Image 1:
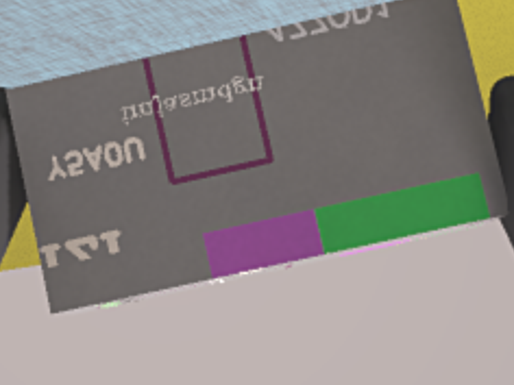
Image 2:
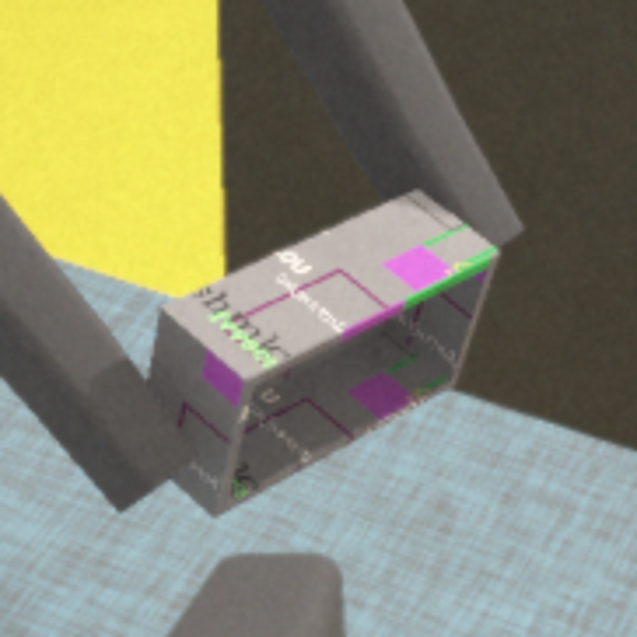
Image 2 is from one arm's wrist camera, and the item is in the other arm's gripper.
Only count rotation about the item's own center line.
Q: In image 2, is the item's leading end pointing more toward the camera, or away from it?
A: Toward
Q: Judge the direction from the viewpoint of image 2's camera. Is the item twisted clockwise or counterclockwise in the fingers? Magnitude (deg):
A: Clockwise, 12°
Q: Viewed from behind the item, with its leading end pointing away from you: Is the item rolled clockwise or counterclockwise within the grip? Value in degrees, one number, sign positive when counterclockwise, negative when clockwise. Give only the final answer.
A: 12
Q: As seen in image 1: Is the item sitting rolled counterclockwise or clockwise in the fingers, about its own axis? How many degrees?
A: Counterclockwise, 12°
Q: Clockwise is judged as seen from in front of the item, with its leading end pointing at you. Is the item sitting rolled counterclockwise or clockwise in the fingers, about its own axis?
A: Clockwise
